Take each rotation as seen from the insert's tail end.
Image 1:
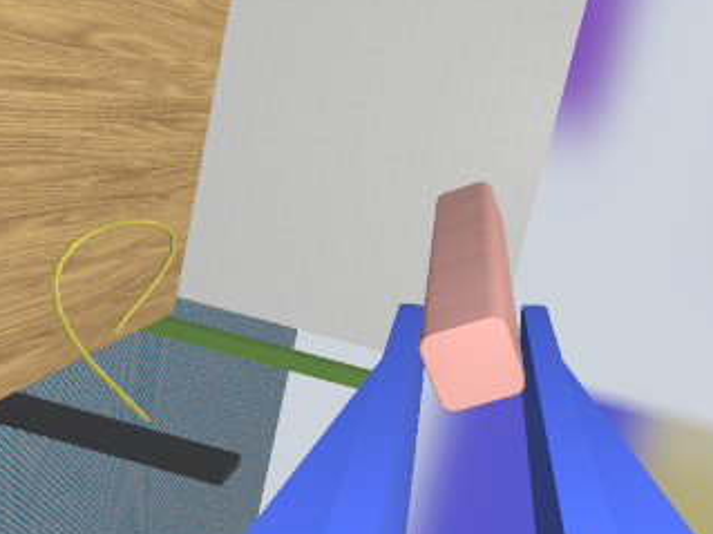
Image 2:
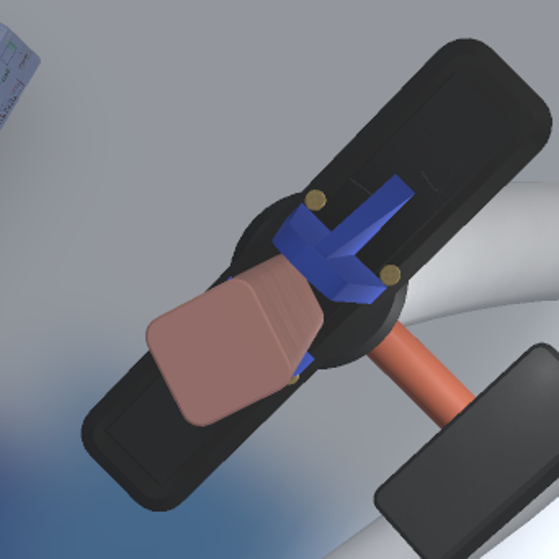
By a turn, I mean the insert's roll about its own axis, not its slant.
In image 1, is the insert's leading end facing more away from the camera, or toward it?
away
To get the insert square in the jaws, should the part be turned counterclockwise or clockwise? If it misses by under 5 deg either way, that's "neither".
clockwise
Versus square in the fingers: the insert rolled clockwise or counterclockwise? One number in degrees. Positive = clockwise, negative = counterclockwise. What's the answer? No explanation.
-18
